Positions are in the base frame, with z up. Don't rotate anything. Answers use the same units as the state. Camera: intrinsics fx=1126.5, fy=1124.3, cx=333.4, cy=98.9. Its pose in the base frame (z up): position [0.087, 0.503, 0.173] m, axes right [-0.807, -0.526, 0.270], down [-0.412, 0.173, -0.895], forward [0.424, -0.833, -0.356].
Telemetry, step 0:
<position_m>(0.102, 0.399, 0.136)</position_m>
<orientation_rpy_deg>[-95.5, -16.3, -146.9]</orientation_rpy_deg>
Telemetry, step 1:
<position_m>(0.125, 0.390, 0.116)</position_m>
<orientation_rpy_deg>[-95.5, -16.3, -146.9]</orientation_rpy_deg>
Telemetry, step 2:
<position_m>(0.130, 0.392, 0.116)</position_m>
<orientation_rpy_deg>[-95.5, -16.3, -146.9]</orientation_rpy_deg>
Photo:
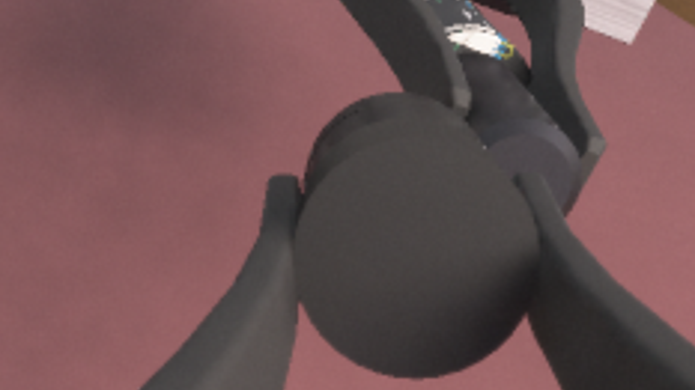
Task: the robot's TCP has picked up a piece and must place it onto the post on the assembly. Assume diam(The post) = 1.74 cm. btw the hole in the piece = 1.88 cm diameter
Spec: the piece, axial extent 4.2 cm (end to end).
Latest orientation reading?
[-95.5, -16.3, -146.9]
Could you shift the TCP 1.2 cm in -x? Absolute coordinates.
(0.118, 0.392, 0.116)
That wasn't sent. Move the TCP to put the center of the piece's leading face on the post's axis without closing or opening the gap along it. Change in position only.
(-0.015, -0.009, 0.004)
